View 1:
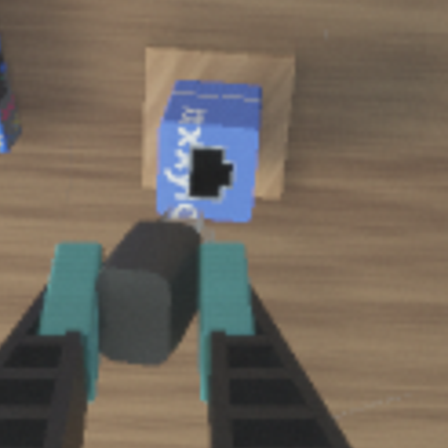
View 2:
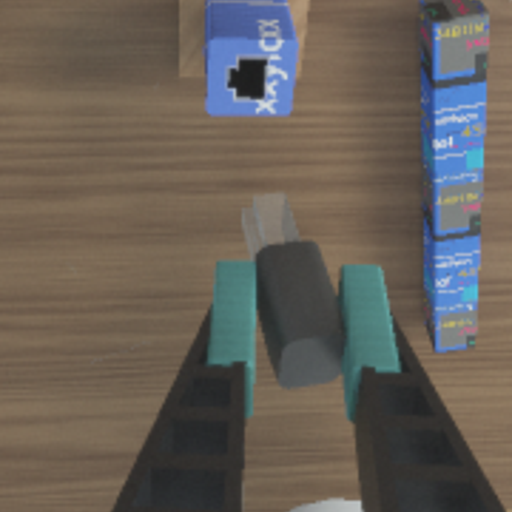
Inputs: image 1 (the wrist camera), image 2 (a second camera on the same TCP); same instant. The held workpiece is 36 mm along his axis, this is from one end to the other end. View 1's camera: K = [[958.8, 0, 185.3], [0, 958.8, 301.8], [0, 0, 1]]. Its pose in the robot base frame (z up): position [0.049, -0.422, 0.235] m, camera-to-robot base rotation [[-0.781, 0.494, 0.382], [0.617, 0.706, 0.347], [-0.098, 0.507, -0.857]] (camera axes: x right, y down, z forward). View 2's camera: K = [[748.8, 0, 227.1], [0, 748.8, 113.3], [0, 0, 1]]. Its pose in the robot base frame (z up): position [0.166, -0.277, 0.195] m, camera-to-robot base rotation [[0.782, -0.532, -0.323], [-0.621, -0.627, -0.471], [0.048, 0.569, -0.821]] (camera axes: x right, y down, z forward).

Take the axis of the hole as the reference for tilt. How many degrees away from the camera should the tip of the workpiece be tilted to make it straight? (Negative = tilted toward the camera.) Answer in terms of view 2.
7°

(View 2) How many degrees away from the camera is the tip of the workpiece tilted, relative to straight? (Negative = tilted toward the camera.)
-7°

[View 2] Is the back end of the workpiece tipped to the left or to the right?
right

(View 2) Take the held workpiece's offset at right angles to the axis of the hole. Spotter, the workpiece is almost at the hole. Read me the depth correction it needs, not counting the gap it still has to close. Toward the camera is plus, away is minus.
+5.7 mm

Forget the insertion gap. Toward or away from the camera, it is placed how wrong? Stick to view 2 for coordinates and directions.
Too far away from the camera
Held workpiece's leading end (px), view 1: [186, 237]
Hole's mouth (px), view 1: [206, 173]
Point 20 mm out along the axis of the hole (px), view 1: [198, 210]
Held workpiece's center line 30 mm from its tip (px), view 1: [142, 303]
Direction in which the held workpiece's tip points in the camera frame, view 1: [0.23, -0.41, 0.89]
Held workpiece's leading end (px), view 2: [267, 211]
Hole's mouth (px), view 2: [251, 78]
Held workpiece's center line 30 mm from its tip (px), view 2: [304, 334]
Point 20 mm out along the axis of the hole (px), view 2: [257, 124]
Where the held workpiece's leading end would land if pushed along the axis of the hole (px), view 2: [251, 97]
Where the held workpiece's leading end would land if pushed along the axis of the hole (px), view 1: [205, 149]

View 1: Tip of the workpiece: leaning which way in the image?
Right

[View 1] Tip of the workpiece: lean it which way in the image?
Left
